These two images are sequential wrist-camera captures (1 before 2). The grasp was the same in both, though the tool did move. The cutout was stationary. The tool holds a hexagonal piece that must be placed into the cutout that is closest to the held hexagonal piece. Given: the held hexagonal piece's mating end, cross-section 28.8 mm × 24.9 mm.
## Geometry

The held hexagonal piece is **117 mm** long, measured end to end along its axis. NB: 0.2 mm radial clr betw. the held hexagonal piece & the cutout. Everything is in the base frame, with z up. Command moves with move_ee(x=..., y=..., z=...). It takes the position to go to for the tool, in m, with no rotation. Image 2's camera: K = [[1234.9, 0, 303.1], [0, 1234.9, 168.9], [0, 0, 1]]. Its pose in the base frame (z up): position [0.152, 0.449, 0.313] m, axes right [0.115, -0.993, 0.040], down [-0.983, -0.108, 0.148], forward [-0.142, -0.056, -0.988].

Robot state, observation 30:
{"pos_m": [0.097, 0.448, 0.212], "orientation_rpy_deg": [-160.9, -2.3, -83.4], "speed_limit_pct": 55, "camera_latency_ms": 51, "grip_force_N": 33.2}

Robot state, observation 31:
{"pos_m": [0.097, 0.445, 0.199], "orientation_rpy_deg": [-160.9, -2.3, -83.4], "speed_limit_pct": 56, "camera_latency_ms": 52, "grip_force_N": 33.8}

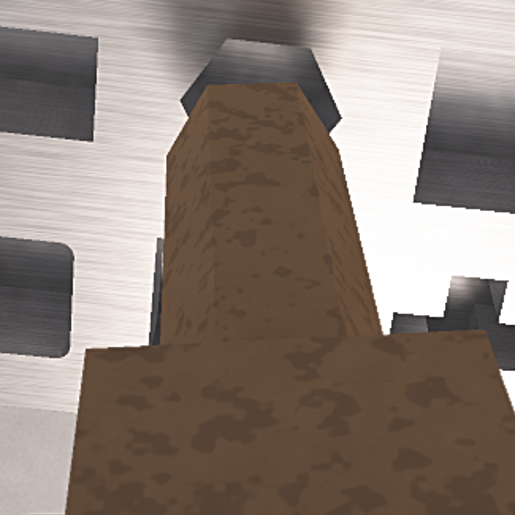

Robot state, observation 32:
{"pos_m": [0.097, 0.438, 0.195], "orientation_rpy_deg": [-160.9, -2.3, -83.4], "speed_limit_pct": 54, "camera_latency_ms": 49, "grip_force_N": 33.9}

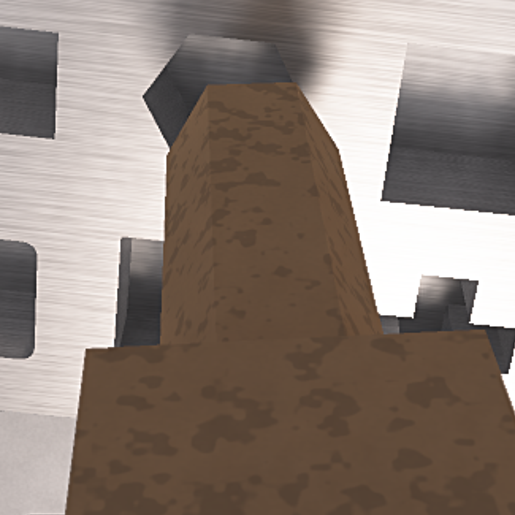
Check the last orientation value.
[-160.9, -2.3, -83.4]
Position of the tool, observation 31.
[0.097, 0.445, 0.199]
